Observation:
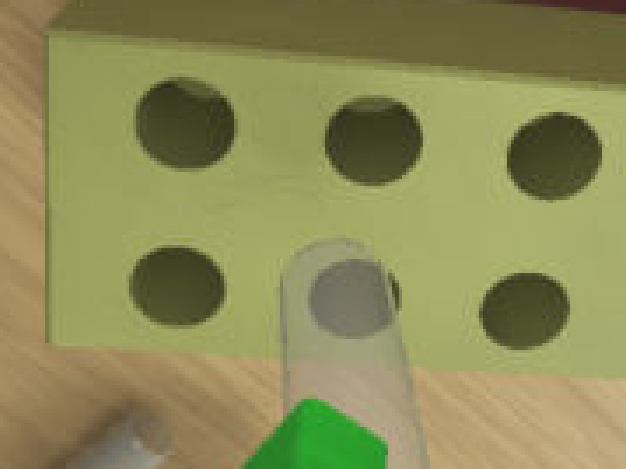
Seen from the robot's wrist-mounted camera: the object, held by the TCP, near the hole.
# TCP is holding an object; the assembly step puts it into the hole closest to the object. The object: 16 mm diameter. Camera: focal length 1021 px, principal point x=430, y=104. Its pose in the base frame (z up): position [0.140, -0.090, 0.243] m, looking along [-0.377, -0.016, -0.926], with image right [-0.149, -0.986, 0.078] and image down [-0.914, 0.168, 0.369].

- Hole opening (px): x=373, y=141
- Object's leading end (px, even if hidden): x=334, y=284
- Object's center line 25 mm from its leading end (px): x=348, y=395
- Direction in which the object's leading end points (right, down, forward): [-0.15, -0.39, 0.91]
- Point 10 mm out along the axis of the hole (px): x=375, y=165
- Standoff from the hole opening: 36.7 mm
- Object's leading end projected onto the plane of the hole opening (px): x=336, y=174

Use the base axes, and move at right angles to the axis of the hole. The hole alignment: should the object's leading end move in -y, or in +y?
-y

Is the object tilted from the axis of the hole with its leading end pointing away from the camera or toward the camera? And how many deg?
Toward, 1°

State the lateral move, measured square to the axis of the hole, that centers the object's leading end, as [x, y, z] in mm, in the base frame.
[5.2, -7.7, 0.0]

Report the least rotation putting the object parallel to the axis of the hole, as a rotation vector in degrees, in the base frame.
[-4, 2, 0]

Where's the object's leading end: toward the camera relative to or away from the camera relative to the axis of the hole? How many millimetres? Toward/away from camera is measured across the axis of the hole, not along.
Away, 6.3 mm

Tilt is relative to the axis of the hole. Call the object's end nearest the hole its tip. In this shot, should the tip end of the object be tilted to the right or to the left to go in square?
It should be tilted to the right.

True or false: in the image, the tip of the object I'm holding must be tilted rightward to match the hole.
True

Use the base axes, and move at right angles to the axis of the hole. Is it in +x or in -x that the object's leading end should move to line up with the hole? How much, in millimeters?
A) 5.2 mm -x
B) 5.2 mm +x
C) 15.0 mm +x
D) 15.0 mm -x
B
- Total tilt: 5°
